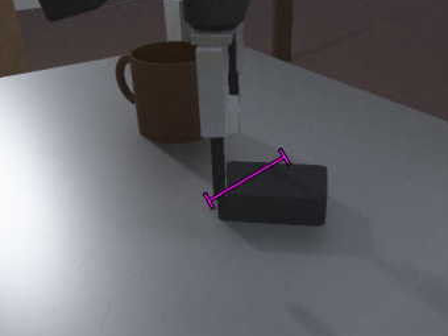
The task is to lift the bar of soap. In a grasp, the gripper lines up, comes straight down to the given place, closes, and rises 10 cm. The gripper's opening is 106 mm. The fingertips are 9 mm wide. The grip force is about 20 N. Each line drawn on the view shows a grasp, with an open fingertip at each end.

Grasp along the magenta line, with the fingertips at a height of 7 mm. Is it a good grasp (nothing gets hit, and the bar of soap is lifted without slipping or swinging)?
No
